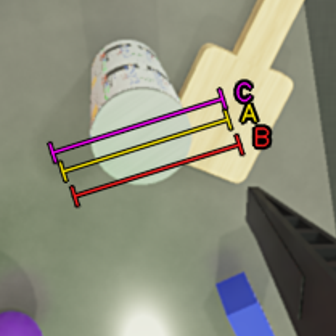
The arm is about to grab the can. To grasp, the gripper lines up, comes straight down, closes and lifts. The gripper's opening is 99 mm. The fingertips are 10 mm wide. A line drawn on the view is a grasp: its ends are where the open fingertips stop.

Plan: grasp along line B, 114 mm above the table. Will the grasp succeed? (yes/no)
no
